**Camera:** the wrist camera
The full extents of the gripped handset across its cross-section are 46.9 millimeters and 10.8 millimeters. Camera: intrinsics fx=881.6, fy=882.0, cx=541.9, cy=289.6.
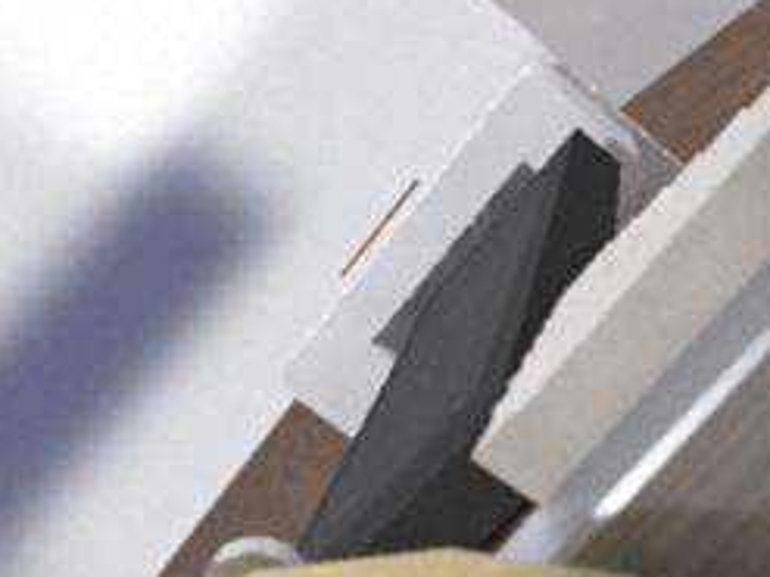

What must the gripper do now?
Tilt the gripped handset's tail end 3 deg right and 6 deg closer to the camera, pivoting on its leading end. Move the gripped handset 6.8 mm left and 12.5 mm farther from the camera. Then slide it straight in.
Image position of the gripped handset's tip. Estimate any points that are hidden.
(521, 231)
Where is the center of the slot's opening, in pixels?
(473, 275)
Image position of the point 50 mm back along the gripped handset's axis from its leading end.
(478, 350)
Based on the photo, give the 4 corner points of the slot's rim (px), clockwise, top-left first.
(525, 163), (576, 205), (426, 379), (376, 342)
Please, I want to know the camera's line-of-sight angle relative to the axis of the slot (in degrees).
19 deg
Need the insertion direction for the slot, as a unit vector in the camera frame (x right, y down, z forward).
[0.03, -0.32, 0.95]
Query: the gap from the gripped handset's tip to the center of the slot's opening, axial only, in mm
2.7 mm
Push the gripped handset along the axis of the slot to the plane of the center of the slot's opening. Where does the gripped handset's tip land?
(522, 227)
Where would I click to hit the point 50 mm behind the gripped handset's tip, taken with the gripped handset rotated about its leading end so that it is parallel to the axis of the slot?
(502, 321)
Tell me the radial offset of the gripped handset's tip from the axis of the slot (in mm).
14.3 mm
